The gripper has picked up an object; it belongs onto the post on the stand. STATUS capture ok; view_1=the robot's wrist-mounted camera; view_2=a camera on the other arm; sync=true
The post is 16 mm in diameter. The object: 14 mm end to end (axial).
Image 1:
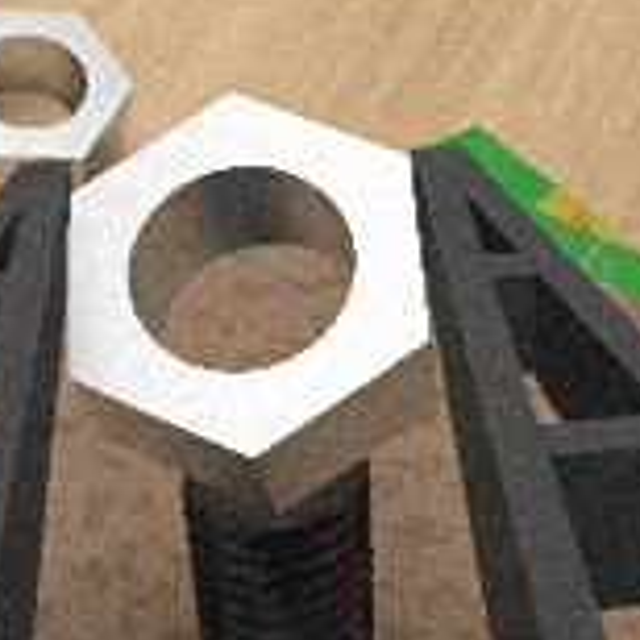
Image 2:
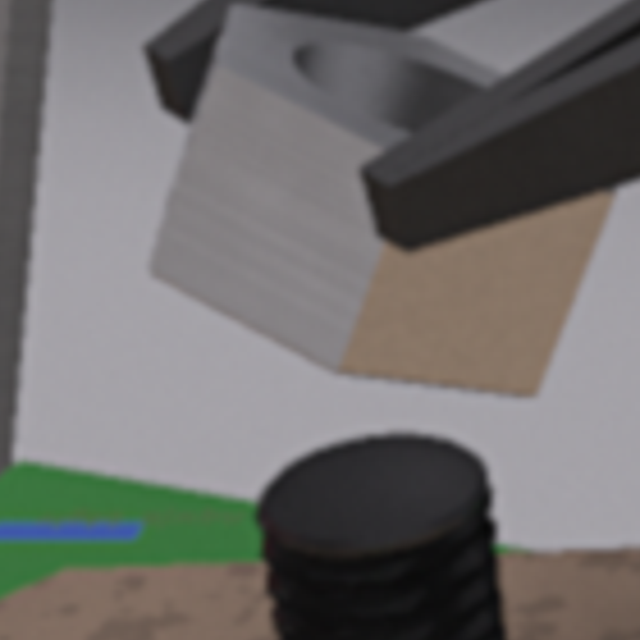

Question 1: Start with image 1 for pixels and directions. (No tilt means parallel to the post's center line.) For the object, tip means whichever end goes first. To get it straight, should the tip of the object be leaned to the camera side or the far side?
Lean it 26° to the camera side.
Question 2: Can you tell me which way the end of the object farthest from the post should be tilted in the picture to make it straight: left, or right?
Right
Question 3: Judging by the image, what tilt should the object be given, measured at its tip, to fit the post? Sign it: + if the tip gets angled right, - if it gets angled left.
-7°
